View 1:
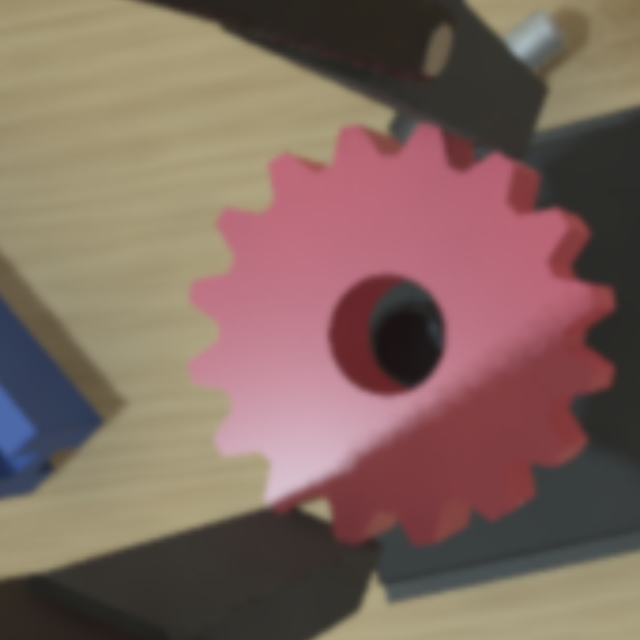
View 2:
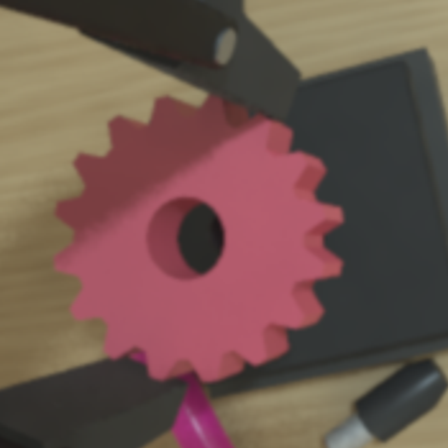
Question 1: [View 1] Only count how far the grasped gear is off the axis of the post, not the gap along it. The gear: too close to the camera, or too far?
Too close
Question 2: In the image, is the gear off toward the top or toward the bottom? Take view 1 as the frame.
Top
